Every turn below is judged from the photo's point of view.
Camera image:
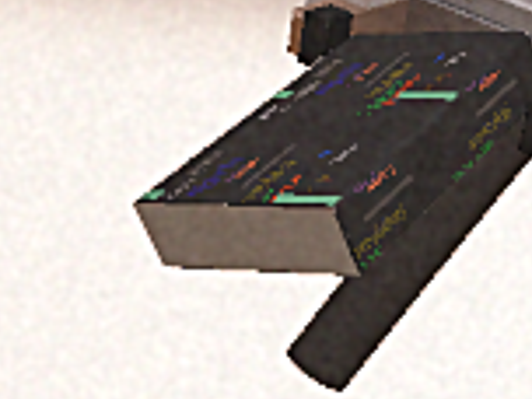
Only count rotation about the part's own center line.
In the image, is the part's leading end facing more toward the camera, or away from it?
toward
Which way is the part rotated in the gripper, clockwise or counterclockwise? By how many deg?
counterclockwise, 23.0°
